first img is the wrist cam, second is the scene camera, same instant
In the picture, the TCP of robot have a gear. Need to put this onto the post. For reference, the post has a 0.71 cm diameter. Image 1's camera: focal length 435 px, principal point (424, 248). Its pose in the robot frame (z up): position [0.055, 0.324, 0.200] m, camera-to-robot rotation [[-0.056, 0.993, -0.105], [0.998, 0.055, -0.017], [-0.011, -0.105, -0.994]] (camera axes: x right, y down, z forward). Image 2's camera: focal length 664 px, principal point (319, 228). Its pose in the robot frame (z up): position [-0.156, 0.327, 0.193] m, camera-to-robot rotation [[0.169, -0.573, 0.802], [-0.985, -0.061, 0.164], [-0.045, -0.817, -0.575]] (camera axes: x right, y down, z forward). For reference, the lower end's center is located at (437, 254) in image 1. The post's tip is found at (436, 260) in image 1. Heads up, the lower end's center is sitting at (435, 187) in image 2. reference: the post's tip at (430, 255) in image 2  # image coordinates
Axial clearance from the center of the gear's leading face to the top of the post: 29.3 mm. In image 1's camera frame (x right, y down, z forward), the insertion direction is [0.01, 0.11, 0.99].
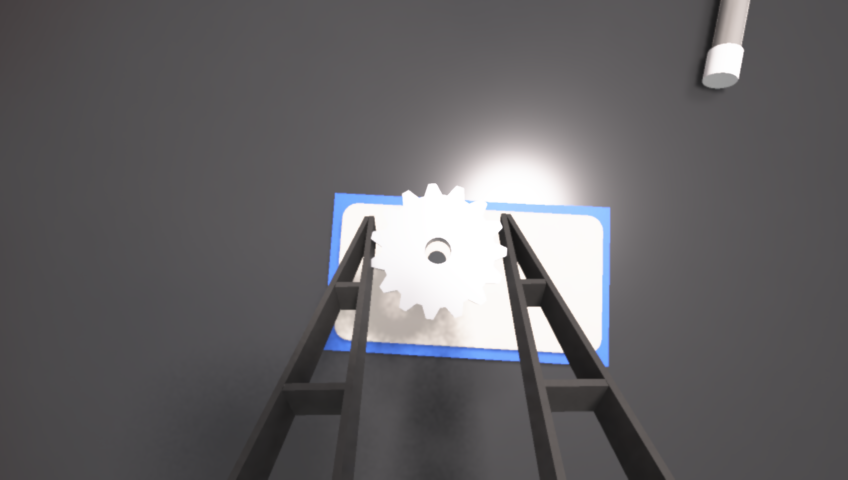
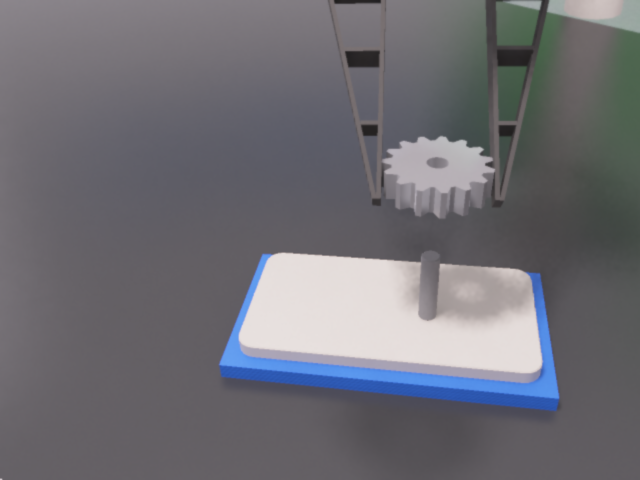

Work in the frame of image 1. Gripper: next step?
Move the gear 0.5 mm up in the image. Then slide it straight on.
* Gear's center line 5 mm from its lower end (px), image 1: (437, 252)
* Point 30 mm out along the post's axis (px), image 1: (438, 252)
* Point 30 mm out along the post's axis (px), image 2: (435, 186)
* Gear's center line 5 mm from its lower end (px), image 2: (436, 174)
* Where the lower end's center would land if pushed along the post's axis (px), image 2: (431, 254)
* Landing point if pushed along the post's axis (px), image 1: (436, 261)
